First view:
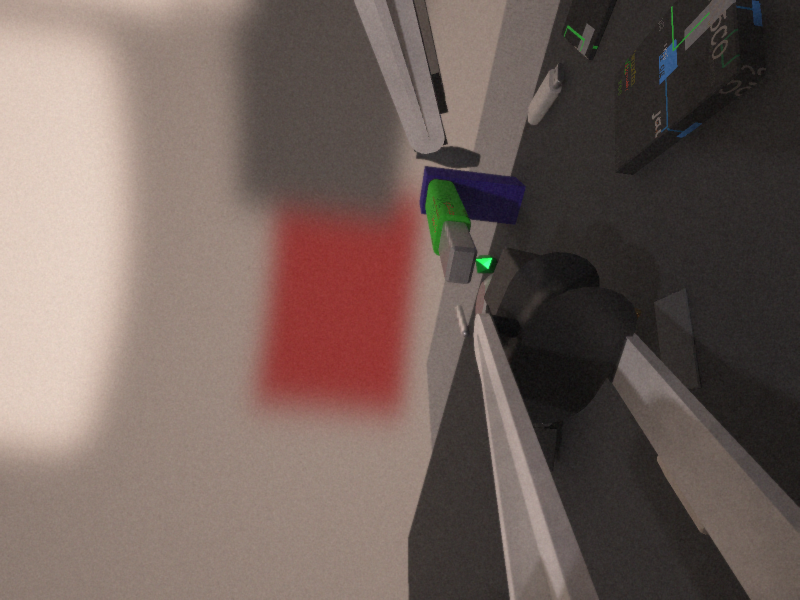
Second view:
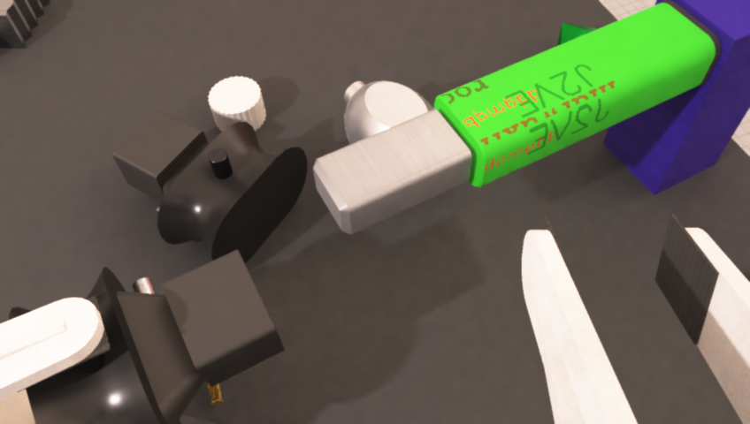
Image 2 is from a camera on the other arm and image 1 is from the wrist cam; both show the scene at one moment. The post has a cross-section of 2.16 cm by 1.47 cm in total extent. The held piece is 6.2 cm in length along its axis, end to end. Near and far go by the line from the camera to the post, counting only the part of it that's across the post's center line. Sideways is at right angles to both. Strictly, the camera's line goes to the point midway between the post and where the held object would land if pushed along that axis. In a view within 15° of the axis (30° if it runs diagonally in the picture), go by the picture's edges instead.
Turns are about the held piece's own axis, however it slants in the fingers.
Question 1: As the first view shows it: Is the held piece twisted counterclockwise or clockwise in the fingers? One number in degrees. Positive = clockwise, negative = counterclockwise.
15

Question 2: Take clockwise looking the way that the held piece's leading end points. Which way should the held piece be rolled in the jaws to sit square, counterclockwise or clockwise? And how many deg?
counterclockwise, 15°

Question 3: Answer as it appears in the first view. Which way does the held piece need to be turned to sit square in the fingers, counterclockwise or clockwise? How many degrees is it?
counterclockwise, 15°

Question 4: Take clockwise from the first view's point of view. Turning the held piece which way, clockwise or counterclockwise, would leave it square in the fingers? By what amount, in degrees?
counterclockwise, 15°
